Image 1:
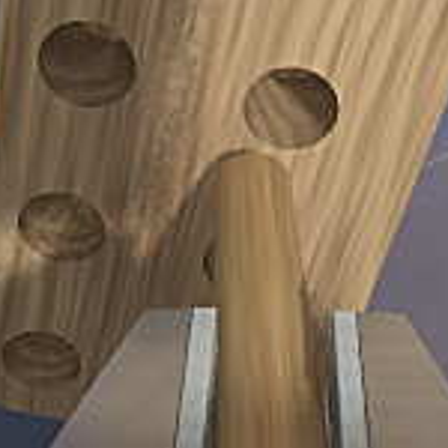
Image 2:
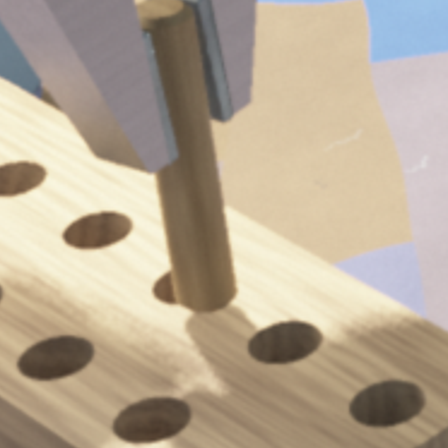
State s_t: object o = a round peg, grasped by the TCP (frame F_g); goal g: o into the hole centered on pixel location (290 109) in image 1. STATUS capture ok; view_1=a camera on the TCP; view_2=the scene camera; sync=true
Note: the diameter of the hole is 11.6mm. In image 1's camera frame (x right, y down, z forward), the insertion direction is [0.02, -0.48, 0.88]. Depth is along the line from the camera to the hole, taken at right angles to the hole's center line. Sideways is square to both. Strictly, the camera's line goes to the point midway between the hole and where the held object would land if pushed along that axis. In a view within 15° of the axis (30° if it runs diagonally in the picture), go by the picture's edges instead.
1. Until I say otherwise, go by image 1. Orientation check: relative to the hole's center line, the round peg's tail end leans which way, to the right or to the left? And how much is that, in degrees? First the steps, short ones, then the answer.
Tip at (251, 179)
30 mm back along its center line: (265, 364)
If it were straight, that would be at (240, 364)
The difference has a component of 24.5 px to the right
At about 10.77 px/mm, that's 24.5 / 10.77 = 2.3 mm
Its tail end leans asin(2.3 / 30) = 4° that way, so its tip points to the left
So: 4° right

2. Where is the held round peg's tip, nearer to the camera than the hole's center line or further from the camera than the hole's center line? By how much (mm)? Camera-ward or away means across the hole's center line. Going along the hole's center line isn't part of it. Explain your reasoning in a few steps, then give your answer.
Image 1: tip at (251, 179), hole at (290, 109)
Image 2: tip at (208, 301), hole at (188, 284)
Let g be the gap along the axis, d the offset away from image 1's camera, and s the offset to the right in image 1
s ≈ -4.6 mm
In image 1 it looks 8.6 mm out along the axis: 0.5 g + 0.86 d + 0.04 s = 8.6
In image 2 it looks -3.3 mm out along the axis: 0.83 g - 0.42 d + 0.37 s = -3.3
Solving: g = 2.5 mm, d = 8.8 mm
So: 8.8 mm further
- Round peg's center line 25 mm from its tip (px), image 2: (185, 166)
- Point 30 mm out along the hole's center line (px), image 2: (151, 130)
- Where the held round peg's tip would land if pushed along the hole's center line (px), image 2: (211, 313)
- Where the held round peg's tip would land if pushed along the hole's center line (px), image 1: (252, 167)
